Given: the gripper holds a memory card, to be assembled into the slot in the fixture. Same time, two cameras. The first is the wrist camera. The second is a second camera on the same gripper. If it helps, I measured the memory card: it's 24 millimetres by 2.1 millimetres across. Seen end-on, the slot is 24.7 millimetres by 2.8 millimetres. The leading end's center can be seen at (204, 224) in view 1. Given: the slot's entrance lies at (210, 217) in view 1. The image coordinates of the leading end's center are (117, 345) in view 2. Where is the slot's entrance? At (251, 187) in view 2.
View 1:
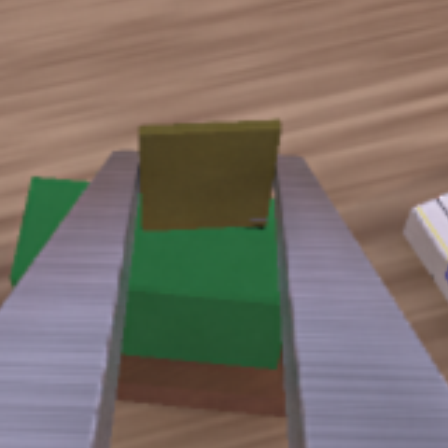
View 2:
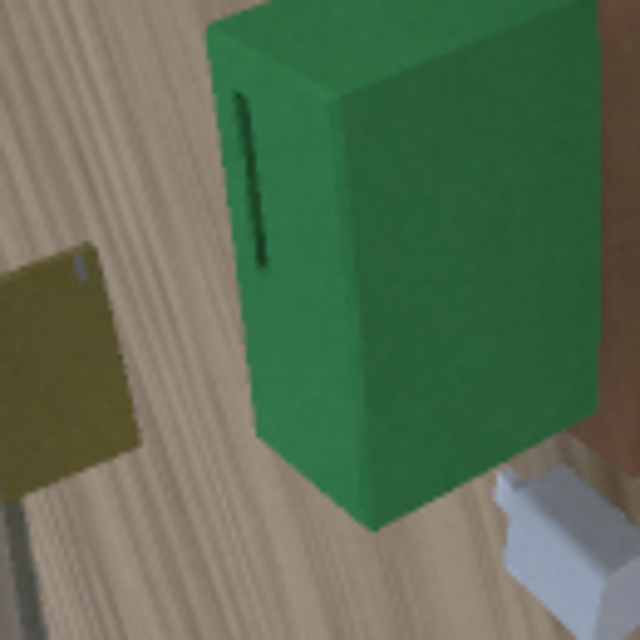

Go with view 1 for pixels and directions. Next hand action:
Swing the memory card's back end 2° toward the viewer, pivoting on its leading end. Twist it 10° clockwise, as seen from its back end. Move the memory card 0.0013 m to the right and 0.0177 m away from the viewer. Then guide it straight in.
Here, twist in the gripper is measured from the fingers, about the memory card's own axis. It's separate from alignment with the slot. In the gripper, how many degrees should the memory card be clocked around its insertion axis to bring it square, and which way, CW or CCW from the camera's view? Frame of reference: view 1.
6° CW
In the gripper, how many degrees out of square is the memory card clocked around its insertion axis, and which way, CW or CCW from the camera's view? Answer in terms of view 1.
6° CCW
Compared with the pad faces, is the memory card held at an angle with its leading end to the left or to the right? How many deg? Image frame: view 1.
1° left
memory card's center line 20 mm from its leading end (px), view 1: (207, 166)
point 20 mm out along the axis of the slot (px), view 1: (212, 171)
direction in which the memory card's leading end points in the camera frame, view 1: [-0.02, 0.56, 0.83]
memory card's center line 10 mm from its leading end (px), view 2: (33, 379)
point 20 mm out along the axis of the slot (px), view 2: (109, 248)
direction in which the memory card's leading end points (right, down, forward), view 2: [0.90, -0.36, 0.23]
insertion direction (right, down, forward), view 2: [0.88, -0.39, 0.26]
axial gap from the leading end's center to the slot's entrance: 0.0294 m
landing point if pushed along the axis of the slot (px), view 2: (338, 245)
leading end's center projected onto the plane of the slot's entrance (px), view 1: (202, 289)
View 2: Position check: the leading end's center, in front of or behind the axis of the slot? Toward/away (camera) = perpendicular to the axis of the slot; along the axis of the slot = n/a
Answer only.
in front
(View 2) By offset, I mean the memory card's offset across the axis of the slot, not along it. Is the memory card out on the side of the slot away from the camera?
No
